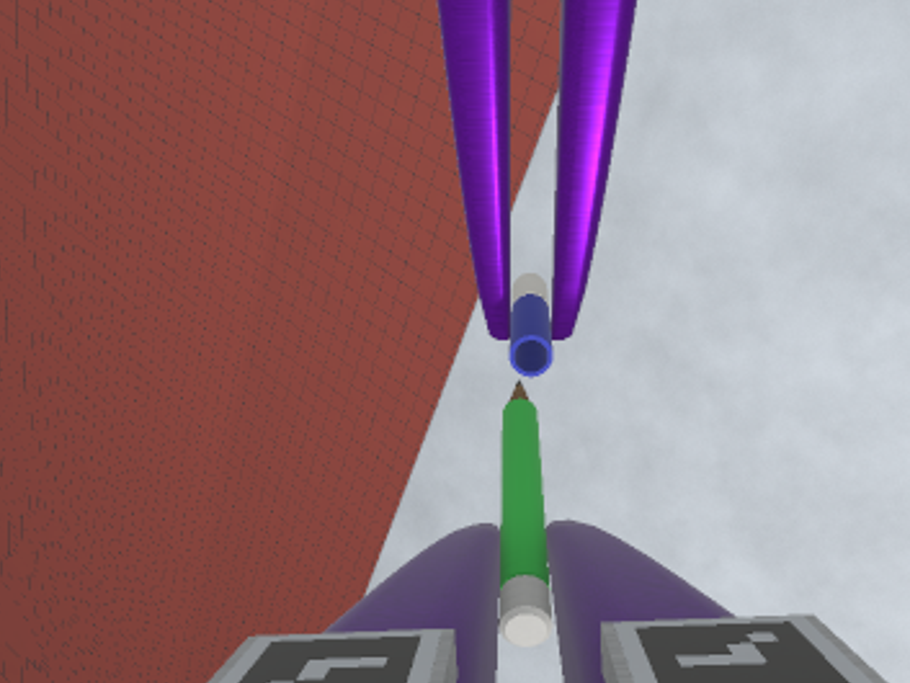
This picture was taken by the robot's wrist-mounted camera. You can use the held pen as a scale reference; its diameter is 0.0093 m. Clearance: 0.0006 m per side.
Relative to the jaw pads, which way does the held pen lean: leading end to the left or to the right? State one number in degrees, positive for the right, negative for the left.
+1
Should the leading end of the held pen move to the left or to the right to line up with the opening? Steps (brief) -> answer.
Leading end at [519, 381], opening at [531, 356]
Gap along the axis ≈ 19.9 mm
Pushed straight in, it lands at [519, 357]
Its miss has a component of 11.9 px to the left
Scale that way ≈ 3.29 px/mm
Offset = 11.9 / 3.29 = 3.6 mm
Final answer: right
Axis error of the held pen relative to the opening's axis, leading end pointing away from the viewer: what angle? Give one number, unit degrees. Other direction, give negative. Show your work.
If it were straight, the held pen would be seen about 22° from end-on
It's seen about 23° from end-on
Its tail end leans 23 - 22 = 1° away from the viewer, so its leading end points toward the viewer
Final answer: -1
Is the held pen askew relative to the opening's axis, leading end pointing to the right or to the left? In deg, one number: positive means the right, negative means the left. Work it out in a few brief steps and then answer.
Leading end at [519, 381]
50 mm back along its center line: [521, 468]
If it were straight, that would be at [518, 464]
The difference has a component of 3.2 px to the right
At about 4.32 px/mm, that's 3.2 / 4.32 = 0.7 mm
Its tail end leans asin(0.7 / 50) = 1° that way, so its leading end points to the left
Final answer: -1
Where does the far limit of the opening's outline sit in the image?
[531, 372]
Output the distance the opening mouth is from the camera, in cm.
25.5 cm
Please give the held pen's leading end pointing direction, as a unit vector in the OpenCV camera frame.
[0.02, -0.52, 0.86]
